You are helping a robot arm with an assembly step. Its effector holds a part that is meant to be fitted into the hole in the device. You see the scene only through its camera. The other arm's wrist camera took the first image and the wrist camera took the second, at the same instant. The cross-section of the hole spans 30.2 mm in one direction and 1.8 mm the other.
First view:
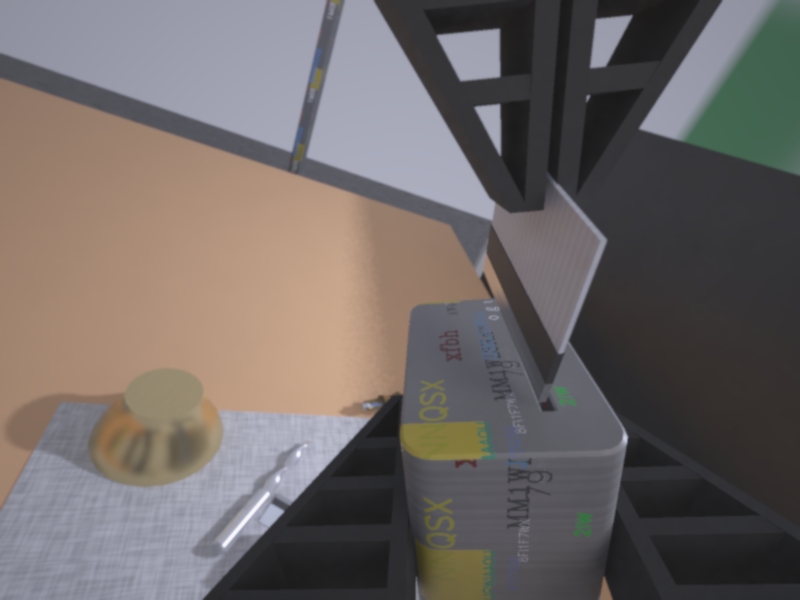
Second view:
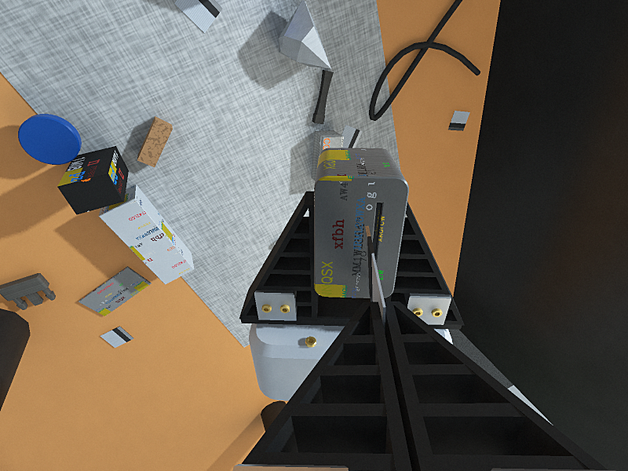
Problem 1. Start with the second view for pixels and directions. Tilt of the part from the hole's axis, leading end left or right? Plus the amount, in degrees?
1 degree left
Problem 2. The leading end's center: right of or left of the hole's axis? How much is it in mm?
3.0 mm left
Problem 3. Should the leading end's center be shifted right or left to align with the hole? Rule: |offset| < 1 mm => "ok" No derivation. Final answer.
right
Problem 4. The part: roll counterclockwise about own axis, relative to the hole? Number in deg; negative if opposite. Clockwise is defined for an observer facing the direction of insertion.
8
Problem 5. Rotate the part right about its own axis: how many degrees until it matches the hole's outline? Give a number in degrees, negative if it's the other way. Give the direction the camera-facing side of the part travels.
8
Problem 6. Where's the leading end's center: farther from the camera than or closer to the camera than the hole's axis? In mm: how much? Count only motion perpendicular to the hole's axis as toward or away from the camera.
0.5 mm farther
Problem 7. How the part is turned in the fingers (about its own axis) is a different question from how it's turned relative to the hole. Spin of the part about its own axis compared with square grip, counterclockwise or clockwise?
counterclockwise
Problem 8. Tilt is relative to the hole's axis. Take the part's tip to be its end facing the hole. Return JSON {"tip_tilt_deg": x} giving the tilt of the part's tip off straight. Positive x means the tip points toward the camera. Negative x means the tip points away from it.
{"tip_tilt_deg": 19}
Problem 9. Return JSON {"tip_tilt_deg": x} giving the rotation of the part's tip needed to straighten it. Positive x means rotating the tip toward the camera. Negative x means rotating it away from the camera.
{"tip_tilt_deg": -19}
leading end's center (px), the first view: (509, 325)
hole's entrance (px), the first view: (524, 352)
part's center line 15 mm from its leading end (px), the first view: (527, 248)
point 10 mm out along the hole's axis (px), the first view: (526, 298)
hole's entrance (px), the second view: (375, 245)
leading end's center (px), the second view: (368, 257)
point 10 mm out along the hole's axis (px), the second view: (379, 262)
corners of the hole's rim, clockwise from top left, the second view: (376, 203), (382, 203), (373, 281), (368, 281)
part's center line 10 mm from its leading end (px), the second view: (373, 284)
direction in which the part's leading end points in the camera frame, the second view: [-0.04, -0.73, 0.68]
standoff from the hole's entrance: 5.9 mm
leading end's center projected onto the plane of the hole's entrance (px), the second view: (366, 248)
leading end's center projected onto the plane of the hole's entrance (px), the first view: (508, 356)
